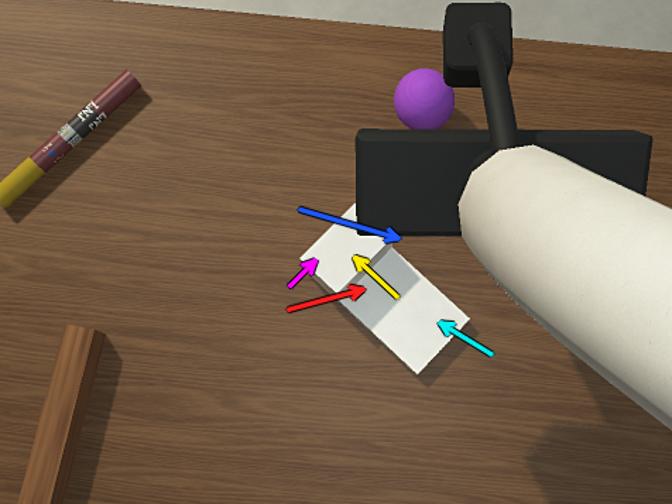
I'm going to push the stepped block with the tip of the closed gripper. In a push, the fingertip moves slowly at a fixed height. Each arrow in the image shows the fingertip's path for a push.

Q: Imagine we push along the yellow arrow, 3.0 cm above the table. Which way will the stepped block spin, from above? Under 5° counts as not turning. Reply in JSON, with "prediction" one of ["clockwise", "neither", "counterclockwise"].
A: {"prediction": "neither"}
